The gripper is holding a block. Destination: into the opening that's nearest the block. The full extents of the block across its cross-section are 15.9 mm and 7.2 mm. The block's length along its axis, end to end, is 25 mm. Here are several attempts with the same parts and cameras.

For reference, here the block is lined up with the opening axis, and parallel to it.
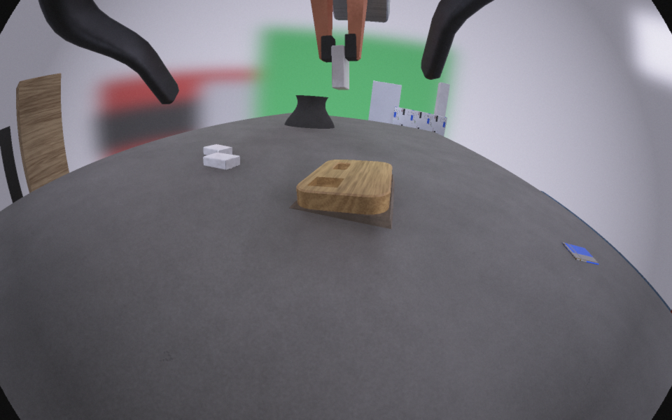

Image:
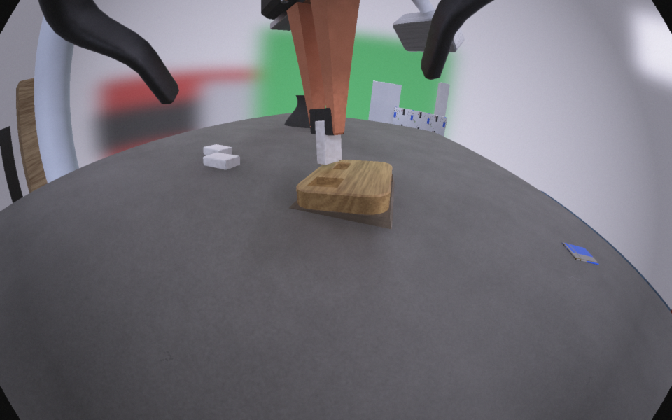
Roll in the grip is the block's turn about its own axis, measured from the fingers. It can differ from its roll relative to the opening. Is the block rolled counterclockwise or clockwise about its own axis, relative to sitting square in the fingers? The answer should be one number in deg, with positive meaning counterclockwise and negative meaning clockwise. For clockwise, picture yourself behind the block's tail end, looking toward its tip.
16

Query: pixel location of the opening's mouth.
[341, 165]

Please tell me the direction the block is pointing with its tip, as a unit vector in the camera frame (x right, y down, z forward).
[0.04, 0.91, 0.41]
